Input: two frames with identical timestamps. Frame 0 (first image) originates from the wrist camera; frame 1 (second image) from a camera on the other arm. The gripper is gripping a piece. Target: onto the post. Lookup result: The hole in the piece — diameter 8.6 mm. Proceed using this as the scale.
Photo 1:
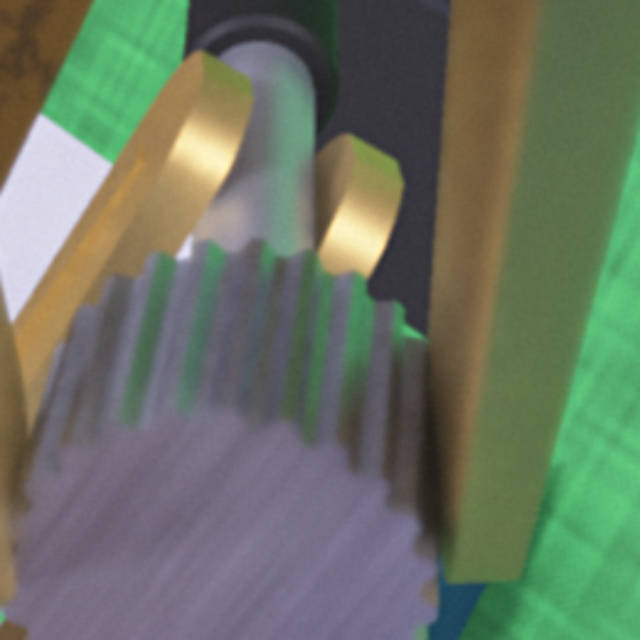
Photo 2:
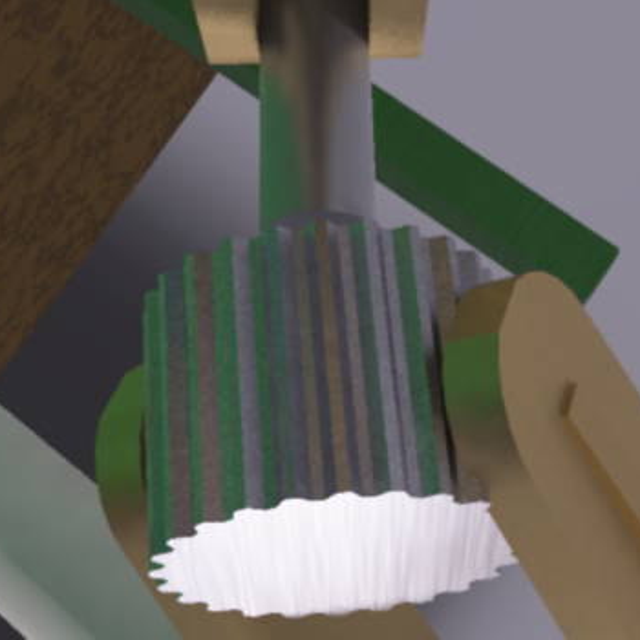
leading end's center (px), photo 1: (246, 411)
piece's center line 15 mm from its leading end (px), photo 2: (337, 515)
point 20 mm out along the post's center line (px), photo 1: (238, 559)
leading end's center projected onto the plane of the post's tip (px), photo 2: (317, 236)

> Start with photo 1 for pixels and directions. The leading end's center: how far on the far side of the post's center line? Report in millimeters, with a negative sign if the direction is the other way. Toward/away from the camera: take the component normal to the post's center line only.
0.0

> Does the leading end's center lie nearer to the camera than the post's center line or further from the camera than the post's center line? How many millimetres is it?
0.0 mm
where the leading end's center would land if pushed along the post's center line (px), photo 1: (248, 367)
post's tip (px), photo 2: (318, 236)
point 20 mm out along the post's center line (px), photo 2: (325, 519)
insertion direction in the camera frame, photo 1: [0.02, -0.56, 0.82]
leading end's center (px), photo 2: (319, 302)

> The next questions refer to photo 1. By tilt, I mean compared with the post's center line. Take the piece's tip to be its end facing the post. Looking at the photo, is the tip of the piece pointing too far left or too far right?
It's pointing too far right.

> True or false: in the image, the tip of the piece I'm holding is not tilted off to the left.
True
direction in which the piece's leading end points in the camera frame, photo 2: [-0.08, -0.81, 0.58]
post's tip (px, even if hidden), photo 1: (246, 367)
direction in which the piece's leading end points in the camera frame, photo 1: [0.09, -0.57, 0.82]
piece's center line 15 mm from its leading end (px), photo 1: (221, 560)

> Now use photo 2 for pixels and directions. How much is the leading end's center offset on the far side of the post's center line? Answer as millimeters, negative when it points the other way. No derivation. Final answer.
0.0
